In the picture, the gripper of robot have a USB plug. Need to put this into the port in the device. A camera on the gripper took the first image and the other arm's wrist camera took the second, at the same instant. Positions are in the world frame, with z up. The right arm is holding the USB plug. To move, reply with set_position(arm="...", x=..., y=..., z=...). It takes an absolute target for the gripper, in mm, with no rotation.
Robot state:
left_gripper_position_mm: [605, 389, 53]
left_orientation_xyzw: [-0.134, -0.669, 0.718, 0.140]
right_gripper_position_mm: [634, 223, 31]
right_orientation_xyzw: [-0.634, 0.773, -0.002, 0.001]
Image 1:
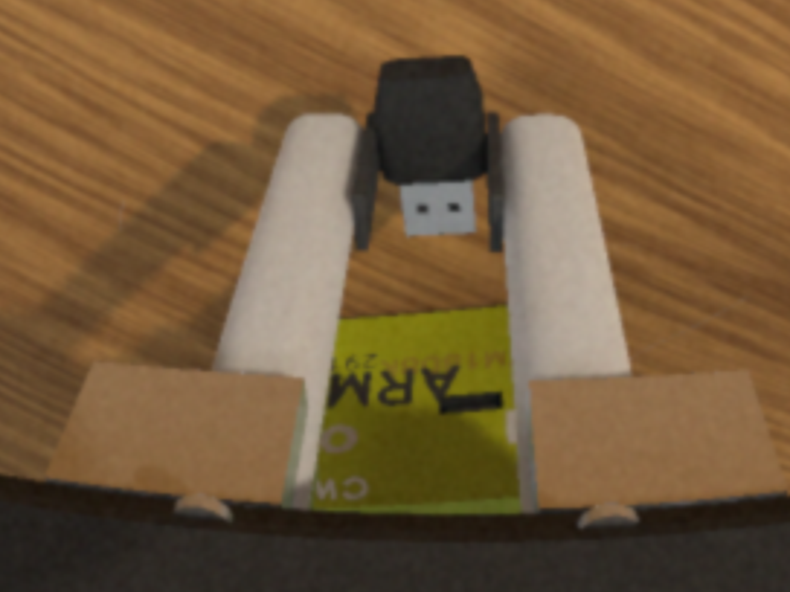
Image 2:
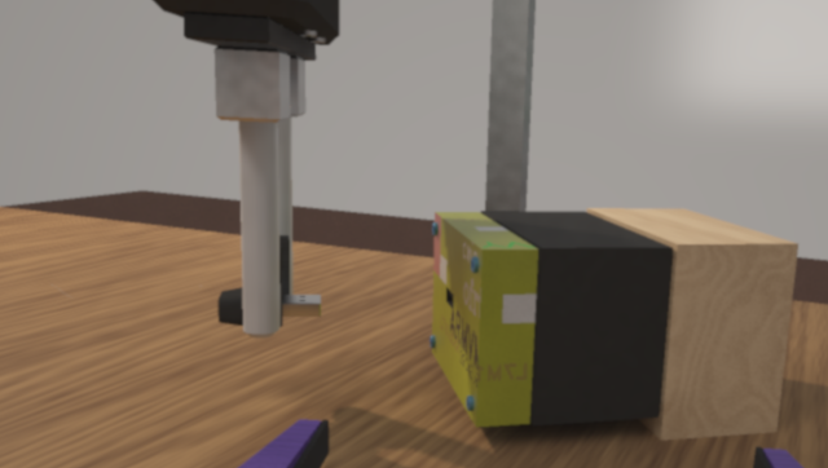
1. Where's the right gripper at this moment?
[634, 223, 31]
